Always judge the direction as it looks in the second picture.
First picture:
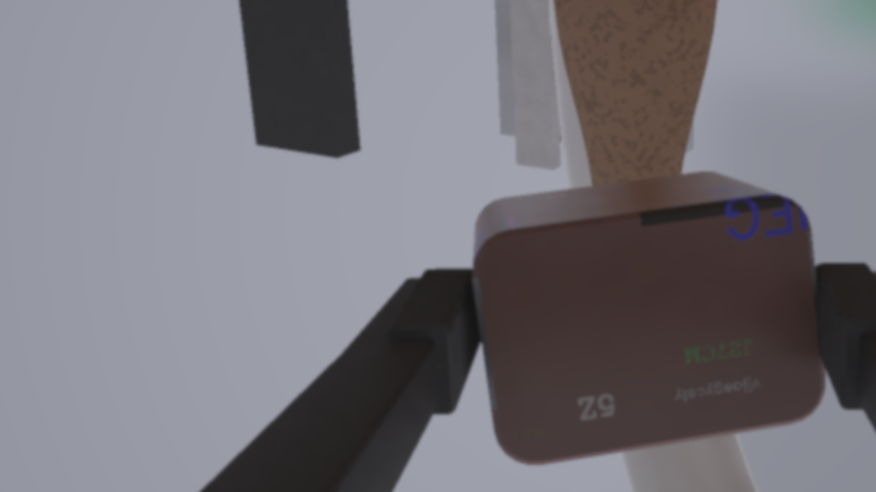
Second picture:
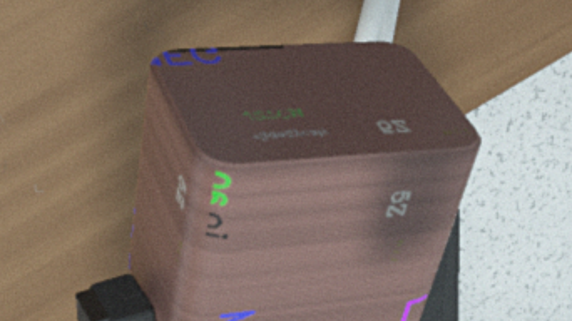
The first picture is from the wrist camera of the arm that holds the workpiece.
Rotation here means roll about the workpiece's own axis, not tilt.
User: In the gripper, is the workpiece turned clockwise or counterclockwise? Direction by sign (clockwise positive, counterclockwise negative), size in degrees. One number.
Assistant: 6

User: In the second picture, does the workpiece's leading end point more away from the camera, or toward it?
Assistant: Toward

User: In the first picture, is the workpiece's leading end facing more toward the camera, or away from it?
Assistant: Away
